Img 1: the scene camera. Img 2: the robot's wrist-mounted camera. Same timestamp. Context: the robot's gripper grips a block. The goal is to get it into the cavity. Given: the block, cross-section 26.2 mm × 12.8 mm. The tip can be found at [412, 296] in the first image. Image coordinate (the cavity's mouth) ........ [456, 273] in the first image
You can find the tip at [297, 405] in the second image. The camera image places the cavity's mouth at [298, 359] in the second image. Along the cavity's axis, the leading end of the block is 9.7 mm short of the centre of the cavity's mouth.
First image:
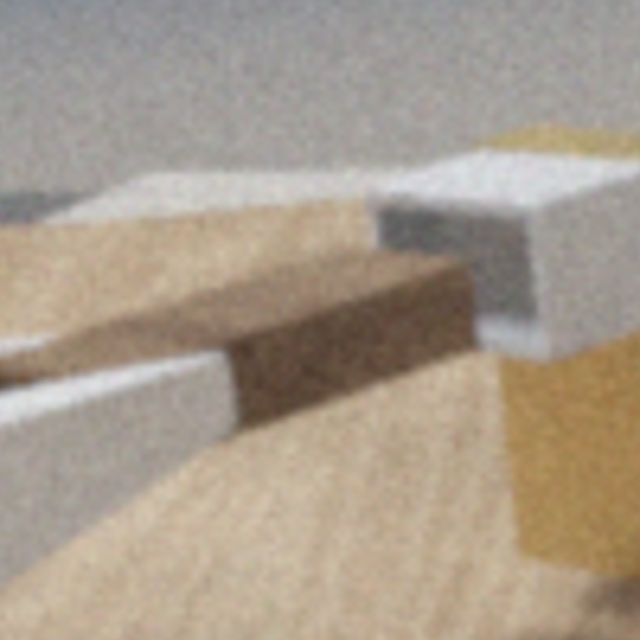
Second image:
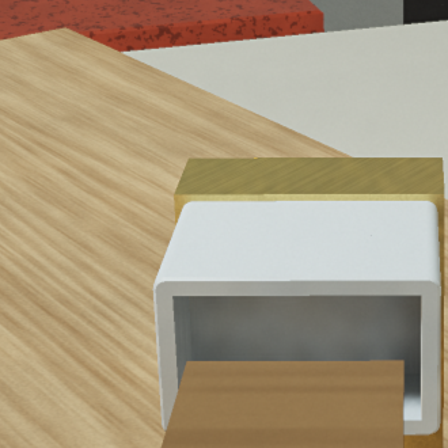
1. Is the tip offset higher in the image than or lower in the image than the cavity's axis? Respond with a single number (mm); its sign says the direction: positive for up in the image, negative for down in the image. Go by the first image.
-1

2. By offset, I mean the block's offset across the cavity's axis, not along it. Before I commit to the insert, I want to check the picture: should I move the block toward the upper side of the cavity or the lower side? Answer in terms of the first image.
Move it toward the upper side in the picture.

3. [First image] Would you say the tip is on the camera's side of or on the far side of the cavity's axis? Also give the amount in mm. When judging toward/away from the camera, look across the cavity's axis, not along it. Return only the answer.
0 mm

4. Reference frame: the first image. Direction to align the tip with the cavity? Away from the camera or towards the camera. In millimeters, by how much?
0 mm

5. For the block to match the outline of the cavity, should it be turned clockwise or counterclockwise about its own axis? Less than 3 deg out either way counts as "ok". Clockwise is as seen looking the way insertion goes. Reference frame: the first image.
ok
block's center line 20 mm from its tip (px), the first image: [312, 330]
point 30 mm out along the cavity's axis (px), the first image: [307, 323]
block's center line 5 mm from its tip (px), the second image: [293, 427]
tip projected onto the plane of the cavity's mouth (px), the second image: [302, 365]
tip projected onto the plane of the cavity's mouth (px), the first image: [460, 280]

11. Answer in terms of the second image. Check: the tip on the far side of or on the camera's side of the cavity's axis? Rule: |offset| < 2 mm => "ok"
ok

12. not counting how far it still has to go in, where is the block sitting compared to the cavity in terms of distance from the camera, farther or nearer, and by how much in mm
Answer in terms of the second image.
farther, 1 mm
